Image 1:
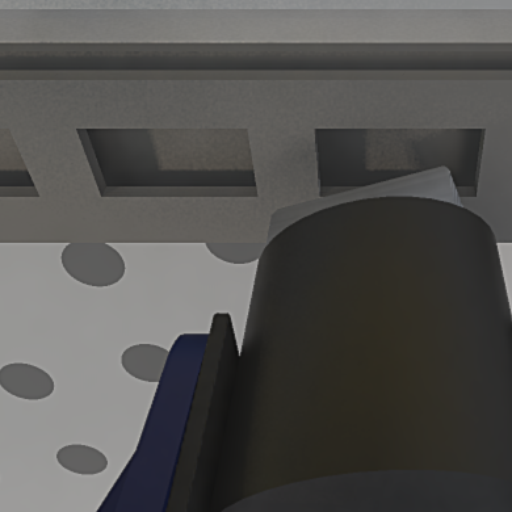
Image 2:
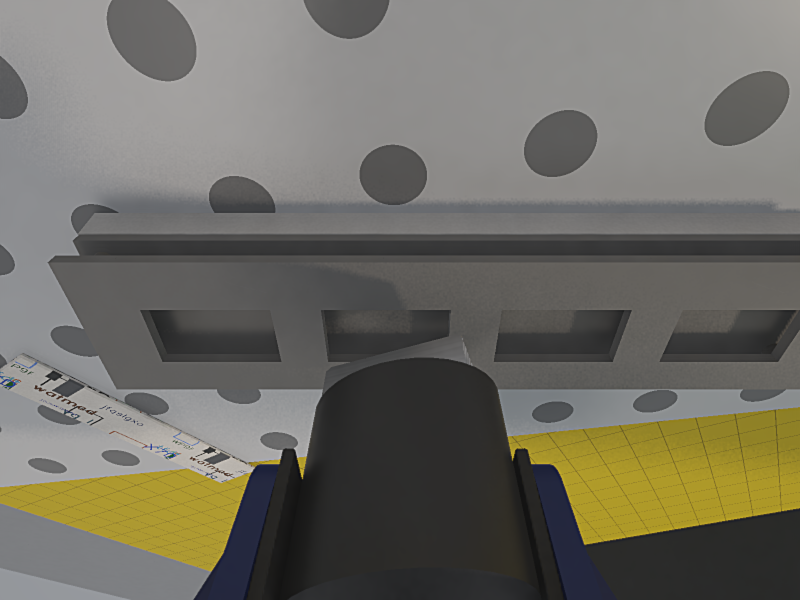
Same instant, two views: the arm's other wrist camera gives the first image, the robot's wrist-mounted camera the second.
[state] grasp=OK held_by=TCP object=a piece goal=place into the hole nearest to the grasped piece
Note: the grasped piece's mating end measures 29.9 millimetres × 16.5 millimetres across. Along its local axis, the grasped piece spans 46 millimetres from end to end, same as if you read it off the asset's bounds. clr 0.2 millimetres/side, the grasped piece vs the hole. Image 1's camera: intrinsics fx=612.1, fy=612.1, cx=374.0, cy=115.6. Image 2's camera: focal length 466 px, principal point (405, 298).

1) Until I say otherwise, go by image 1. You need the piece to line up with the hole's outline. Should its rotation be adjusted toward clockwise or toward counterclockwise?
It should be adjusted toward clockwise.
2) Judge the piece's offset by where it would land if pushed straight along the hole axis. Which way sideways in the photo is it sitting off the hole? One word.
left
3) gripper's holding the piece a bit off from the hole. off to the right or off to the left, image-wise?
to the left
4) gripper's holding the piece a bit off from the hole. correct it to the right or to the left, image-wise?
to the right
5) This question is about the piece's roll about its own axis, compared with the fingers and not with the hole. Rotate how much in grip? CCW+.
-20°
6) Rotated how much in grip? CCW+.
+20°
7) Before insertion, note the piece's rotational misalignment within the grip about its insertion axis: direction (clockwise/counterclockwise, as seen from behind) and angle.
Counterclockwise, 20°
